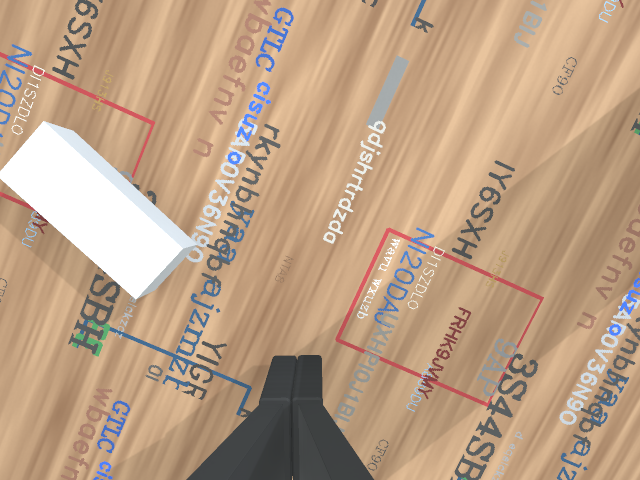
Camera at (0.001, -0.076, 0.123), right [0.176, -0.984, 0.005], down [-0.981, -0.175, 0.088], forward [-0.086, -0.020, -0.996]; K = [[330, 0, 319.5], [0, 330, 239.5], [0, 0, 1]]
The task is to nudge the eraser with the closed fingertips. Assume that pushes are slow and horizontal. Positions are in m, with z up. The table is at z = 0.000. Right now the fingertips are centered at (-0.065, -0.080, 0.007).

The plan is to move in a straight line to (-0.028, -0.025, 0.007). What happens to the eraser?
It slides along with almost no turn.

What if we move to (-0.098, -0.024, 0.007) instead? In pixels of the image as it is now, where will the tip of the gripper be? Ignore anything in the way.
(133, 447)
